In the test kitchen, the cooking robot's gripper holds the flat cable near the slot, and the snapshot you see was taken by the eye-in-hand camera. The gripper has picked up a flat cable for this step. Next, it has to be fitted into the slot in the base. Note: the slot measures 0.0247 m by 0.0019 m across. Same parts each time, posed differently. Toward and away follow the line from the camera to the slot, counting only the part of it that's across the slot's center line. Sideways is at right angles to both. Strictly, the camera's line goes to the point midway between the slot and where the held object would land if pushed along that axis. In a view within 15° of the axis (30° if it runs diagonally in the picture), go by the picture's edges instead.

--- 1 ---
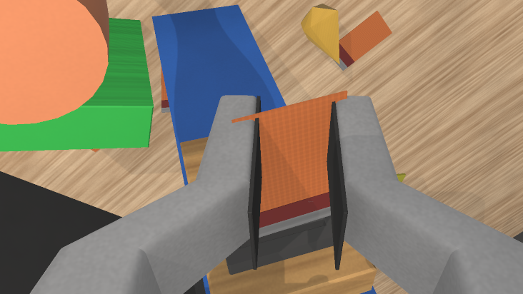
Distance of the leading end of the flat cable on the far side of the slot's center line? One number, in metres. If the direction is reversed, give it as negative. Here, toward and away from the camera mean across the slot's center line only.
-0.004
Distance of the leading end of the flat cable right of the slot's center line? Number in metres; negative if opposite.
0.004
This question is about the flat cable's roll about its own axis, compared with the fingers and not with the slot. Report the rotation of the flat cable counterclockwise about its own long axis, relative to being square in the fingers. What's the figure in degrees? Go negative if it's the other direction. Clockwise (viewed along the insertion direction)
17.7
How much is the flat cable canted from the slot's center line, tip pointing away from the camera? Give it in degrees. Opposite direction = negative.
1.2
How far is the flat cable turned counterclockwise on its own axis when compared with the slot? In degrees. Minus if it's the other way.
-0.3
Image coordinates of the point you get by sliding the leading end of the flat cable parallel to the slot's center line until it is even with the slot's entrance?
(298, 245)

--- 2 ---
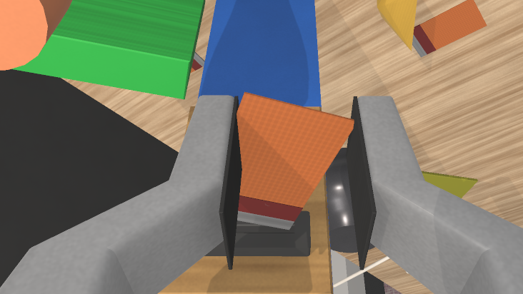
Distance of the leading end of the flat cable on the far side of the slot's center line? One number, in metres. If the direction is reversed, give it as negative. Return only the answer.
0.000
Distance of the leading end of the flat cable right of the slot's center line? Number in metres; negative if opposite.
0.000
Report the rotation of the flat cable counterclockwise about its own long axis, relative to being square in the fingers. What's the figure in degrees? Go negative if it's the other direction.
0.9
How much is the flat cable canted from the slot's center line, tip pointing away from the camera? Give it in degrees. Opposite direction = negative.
-1.4
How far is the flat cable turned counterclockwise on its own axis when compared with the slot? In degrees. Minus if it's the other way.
0.0
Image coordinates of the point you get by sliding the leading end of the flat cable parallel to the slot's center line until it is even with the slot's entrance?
(246, 229)

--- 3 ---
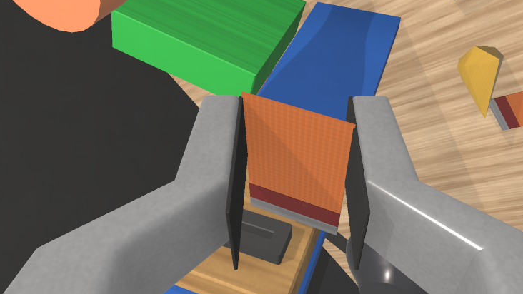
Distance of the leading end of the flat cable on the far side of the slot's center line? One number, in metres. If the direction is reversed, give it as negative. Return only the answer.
-0.008
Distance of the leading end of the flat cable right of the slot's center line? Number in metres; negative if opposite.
0.017
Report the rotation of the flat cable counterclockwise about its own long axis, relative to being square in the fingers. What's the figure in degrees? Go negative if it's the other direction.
-21.6
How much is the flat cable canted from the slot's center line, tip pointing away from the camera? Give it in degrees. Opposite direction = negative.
3.7
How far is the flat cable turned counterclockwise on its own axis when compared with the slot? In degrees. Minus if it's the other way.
-1.4
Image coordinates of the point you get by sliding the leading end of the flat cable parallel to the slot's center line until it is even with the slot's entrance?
(292, 240)

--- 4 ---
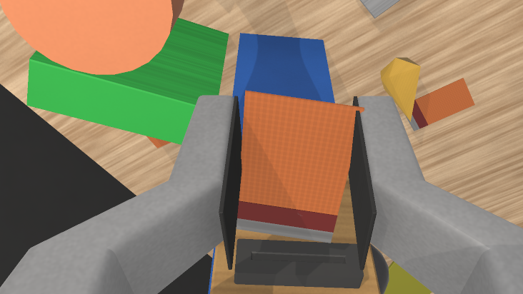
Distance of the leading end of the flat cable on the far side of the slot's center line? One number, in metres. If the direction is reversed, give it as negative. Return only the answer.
-0.002
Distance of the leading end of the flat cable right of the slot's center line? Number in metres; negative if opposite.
-0.005
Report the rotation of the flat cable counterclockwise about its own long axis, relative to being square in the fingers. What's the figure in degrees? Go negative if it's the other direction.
-5.5
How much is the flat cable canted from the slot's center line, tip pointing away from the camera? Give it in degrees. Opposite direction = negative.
-0.6
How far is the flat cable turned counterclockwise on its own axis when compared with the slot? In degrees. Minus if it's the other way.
-7.2
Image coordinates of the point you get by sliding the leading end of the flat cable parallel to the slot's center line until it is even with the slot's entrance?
(279, 259)

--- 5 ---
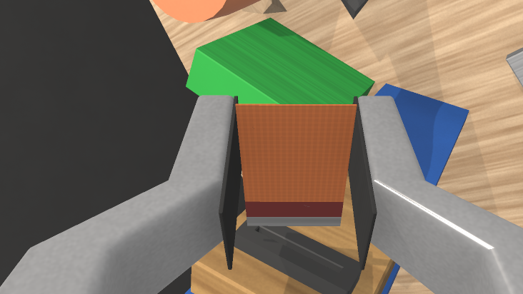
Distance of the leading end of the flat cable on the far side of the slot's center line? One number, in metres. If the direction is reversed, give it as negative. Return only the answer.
0.000
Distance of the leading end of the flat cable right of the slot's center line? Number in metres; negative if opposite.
-0.002
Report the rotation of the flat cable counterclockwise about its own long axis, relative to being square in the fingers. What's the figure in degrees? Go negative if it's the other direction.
0.0
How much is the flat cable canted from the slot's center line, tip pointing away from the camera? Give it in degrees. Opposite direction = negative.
14.3
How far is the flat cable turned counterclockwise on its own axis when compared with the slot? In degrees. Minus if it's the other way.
29.9
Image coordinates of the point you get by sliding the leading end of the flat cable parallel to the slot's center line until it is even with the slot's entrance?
(290, 245)

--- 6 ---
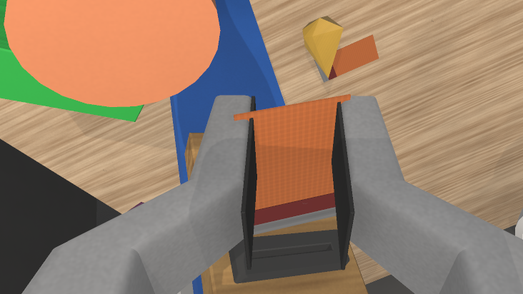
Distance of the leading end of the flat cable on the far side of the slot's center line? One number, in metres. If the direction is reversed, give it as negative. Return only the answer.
-0.003
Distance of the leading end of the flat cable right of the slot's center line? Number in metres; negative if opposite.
-0.004
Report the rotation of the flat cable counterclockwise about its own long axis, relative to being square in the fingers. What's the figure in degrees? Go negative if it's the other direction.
15.2
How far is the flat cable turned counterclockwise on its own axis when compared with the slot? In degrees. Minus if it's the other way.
-0.4
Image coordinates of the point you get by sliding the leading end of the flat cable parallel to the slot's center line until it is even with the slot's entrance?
(276, 252)

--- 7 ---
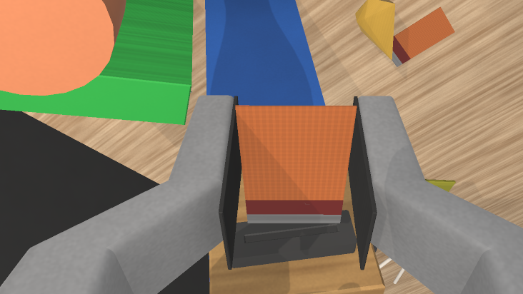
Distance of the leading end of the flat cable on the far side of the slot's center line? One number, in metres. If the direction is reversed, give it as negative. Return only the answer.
0.000
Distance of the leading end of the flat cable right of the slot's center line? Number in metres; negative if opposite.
0.000
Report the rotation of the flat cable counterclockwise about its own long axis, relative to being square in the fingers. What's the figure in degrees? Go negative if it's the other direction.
0.0
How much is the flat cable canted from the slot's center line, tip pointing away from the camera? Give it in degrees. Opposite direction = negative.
0.0
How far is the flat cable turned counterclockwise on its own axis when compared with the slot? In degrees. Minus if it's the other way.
-8.0
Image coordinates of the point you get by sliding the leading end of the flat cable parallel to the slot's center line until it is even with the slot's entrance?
(293, 234)
